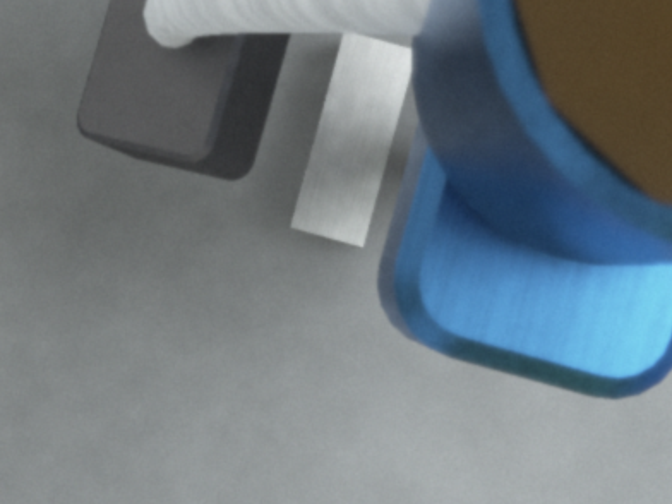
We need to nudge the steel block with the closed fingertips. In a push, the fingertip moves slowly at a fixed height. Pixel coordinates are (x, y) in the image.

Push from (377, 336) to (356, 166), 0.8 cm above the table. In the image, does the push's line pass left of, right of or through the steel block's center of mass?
Through it

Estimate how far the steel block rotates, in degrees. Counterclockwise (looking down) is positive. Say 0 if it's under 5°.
0
